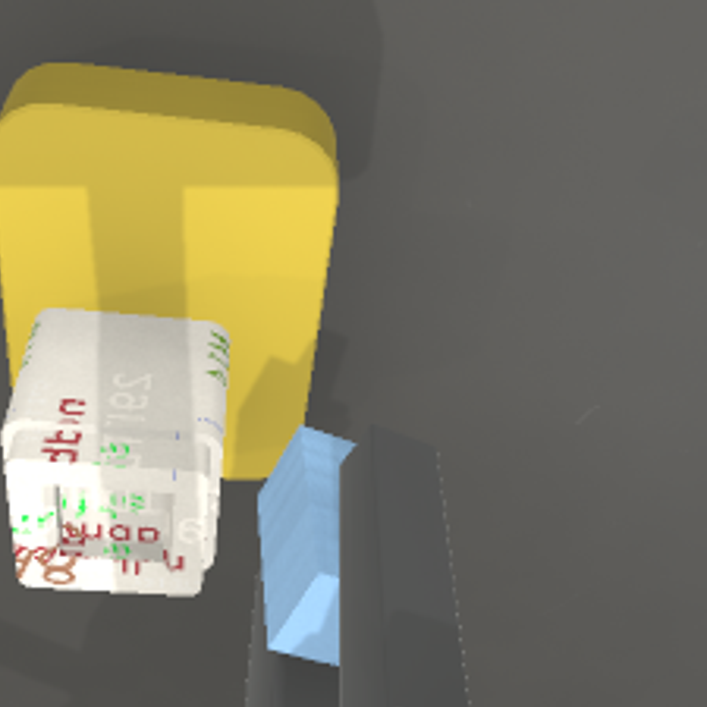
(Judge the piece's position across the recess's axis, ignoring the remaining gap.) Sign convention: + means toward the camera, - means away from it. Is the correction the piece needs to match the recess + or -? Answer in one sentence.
The correction is -.
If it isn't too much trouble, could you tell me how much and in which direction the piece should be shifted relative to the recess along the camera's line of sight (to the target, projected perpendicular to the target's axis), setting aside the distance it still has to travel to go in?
28.4 mm away from the camera
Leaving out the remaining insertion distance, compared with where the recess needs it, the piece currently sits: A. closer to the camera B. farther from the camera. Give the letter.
A
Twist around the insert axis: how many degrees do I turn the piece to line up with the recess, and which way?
20°, counterclockwise
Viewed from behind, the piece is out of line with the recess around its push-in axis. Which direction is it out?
Clockwise
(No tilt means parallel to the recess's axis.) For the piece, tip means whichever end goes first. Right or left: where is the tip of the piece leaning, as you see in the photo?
left
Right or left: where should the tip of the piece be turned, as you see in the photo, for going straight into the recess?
right
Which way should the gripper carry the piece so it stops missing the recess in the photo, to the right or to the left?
It should carry it to the left.
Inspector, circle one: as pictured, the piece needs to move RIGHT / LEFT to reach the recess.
Left
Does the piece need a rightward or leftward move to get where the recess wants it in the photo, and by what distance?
Leftward, 34.3 mm
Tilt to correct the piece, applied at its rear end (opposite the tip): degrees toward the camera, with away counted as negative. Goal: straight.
-5°
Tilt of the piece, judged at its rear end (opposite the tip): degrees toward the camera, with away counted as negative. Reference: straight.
5°
